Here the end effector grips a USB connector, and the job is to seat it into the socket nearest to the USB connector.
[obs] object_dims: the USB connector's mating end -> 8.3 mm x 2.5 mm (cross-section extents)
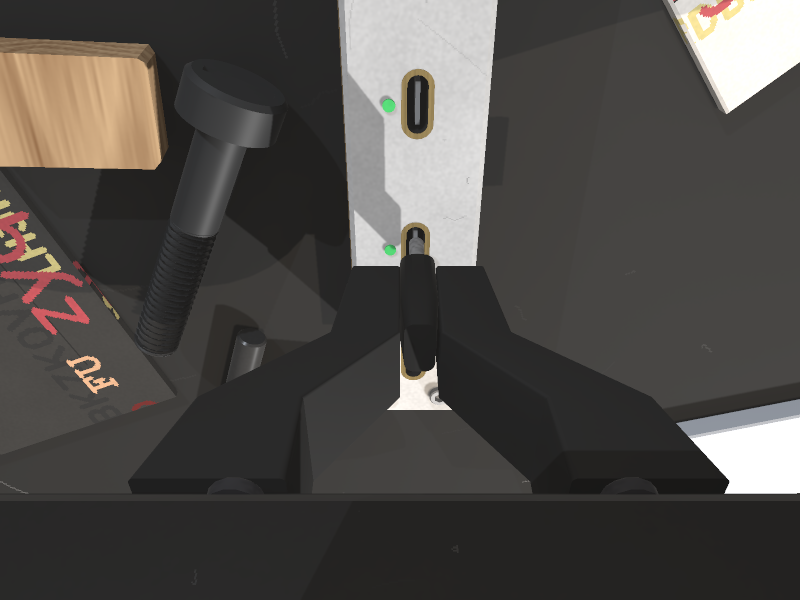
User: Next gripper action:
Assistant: It's lined up and straight, so slide it straight in.
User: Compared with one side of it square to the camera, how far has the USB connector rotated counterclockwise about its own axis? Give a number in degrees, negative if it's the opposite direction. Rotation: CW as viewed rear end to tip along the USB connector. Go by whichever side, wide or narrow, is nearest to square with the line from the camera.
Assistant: -3.0
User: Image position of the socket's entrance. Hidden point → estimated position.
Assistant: (415, 249)
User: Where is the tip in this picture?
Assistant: (416, 257)
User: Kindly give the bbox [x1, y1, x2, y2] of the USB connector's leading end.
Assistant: [408, 236, 423, 277]
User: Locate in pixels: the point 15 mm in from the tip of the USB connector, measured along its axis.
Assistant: (418, 309)
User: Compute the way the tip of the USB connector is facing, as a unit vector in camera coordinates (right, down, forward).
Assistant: [0.00, -0.58, 0.81]
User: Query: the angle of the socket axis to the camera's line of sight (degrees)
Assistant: 31.1 degrees
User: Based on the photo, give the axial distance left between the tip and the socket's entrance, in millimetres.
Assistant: 3.3 mm
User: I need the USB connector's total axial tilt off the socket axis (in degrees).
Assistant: 0.2 degrees
